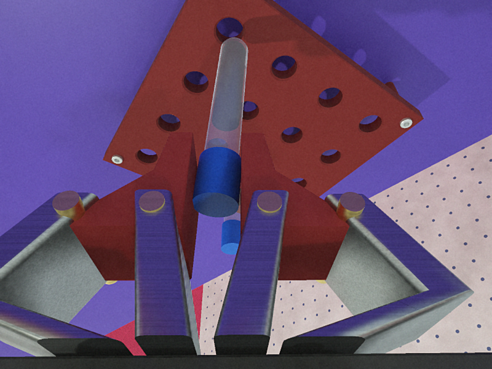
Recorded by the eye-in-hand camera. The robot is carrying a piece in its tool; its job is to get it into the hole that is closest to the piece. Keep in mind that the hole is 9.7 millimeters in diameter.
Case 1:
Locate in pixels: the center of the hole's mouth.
(229, 32)
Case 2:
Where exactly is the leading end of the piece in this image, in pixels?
(234, 48)
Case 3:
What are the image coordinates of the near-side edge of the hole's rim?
(230, 18)
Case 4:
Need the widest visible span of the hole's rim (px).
28
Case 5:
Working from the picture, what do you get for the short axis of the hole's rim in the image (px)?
27
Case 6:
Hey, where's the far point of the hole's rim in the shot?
(229, 45)
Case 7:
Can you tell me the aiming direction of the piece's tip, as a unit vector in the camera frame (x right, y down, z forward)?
[0.05, -0.82, 0.58]
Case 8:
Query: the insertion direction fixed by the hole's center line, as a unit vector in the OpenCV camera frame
[-0.01, -0.76, 0.65]
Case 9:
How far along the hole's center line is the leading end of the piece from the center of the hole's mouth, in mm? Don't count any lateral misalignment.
9 mm
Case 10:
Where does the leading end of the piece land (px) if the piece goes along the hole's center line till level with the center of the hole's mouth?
(234, 35)
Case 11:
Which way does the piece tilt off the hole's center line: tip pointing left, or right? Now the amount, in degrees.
3° right
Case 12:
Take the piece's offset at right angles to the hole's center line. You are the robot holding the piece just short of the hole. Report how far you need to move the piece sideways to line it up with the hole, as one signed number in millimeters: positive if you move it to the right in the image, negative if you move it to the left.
-2 mm
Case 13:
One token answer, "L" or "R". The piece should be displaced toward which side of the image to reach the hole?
L
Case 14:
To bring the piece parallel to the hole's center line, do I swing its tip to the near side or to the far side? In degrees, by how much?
5° to the far side
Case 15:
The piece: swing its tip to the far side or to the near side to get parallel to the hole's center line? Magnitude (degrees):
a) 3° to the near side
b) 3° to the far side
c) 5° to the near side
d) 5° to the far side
d
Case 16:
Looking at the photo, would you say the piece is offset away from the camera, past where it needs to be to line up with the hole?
Yes
